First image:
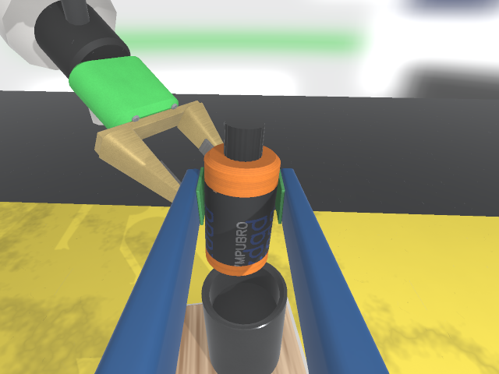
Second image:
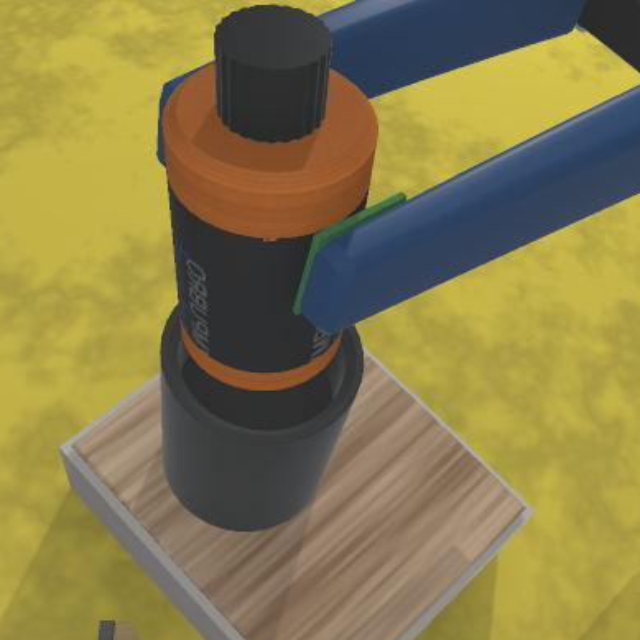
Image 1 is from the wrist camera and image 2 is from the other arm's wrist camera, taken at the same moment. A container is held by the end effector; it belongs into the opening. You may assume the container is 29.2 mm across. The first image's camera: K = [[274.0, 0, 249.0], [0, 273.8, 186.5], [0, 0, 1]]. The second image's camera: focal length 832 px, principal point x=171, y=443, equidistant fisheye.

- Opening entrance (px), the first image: x=244, y=288
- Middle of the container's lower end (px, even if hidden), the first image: x=236, y=254
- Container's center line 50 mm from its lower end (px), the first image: x=242, y=158
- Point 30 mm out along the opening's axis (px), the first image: x=244, y=243
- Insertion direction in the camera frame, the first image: [-0.01, 0.85, 0.53]
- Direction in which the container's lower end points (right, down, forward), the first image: [-0.07, 0.86, 0.50]
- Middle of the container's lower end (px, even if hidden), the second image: x=261, y=327
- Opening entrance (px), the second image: x=263, y=350
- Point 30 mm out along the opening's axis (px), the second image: x=279, y=260
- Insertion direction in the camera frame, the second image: [0.00, 0.42, 0.91]
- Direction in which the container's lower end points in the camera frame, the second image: [0.06, 0.45, 0.89]
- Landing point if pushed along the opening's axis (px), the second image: x=252, y=375
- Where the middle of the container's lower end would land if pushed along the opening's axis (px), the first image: x=237, y=279
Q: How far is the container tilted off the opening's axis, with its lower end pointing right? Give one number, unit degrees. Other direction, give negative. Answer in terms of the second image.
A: 4
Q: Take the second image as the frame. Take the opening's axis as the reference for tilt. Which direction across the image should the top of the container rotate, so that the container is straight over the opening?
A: Right
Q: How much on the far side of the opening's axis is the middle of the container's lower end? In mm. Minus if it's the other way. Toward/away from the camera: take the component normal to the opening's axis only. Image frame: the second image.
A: -6.3
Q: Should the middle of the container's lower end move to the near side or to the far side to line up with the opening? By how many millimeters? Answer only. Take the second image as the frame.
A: Far side, 6.3 mm
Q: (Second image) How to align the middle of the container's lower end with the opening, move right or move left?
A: Right
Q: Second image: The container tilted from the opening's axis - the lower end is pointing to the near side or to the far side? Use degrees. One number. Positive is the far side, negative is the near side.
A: -1
